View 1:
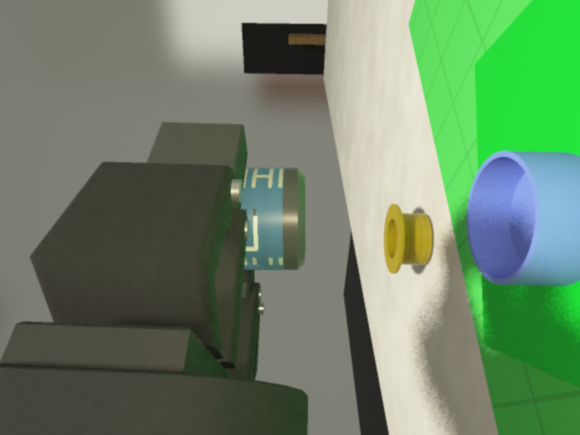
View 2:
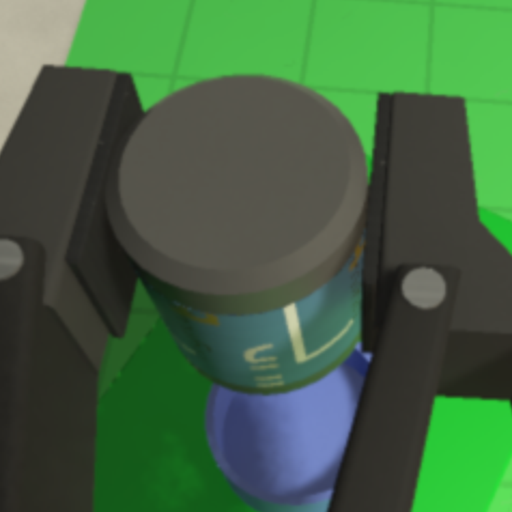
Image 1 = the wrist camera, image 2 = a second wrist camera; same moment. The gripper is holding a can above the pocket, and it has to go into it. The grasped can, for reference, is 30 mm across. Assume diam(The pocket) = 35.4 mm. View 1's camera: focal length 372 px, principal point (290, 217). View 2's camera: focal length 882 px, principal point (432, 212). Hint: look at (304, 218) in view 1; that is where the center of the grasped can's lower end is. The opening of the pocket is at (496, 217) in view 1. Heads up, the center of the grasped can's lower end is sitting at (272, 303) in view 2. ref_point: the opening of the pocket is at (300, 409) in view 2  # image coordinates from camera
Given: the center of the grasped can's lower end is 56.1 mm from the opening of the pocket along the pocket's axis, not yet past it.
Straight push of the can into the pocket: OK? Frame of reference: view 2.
Yes. It's lined up and straight, so slide it straight in.
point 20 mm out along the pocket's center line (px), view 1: (427, 216)
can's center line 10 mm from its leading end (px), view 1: (270, 218)
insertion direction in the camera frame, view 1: [1.00, 0.02, -0.02]
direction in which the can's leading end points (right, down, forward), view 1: [1.00, 0.00, -0.03]
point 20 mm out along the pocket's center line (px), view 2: (293, 376)
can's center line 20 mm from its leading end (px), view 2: (256, 242)
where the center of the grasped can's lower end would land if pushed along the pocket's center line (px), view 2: (296, 417)
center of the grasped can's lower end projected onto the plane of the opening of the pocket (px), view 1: (497, 223)

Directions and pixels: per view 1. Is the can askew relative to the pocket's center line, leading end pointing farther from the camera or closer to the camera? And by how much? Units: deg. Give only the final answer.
0.3° closer
